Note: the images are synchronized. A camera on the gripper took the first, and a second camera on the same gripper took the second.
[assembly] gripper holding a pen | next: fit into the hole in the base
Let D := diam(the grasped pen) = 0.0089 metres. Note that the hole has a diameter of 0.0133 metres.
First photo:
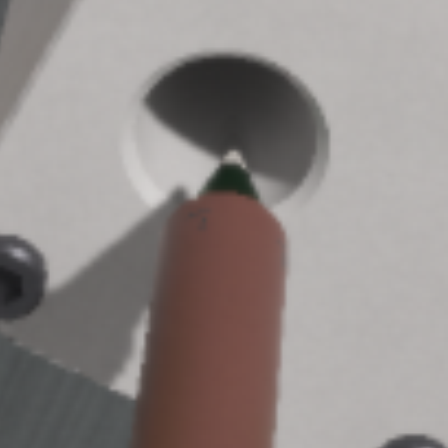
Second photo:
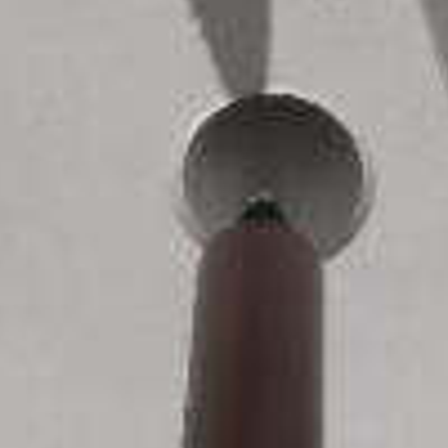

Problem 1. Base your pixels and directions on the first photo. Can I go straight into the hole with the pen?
Yes. It's lined up and straight, so push it straight in.
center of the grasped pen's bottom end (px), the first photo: (233, 156)
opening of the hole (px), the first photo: (224, 144)
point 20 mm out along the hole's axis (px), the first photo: (208, 293)
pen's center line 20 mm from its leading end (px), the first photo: (217, 307)
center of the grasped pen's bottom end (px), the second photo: (263, 195)
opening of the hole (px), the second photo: (272, 181)
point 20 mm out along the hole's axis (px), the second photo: (267, 314)
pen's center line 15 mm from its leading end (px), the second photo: (259, 294)
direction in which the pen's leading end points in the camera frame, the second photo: [-0.01, -0.30, 0.95]
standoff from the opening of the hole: 1.4 mm
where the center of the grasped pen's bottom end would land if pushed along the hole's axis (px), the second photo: (264, 187)
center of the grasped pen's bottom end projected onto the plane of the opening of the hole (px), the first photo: (234, 146)

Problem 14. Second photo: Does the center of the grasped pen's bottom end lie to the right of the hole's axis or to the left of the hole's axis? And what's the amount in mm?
0.6 mm left

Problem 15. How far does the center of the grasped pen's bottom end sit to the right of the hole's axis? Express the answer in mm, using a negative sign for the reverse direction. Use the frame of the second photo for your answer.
-0.6
